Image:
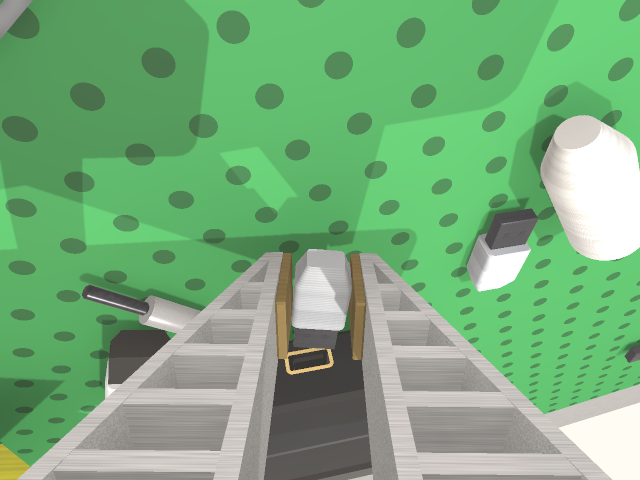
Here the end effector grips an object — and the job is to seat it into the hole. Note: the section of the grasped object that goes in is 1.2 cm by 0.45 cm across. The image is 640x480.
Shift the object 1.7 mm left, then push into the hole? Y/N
No. Swing the object's back end 5° left and 8° toward the camera, pivoting on its tip. Roll it 12° counterclockwise, as seen from its back end. Then make that move, and push it straight in.
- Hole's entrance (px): (308, 359)
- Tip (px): (314, 342)
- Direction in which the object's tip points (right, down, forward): [-0.10, 0.76, 0.64]
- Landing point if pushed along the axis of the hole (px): (314, 361)
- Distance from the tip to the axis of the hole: 1.8 mm
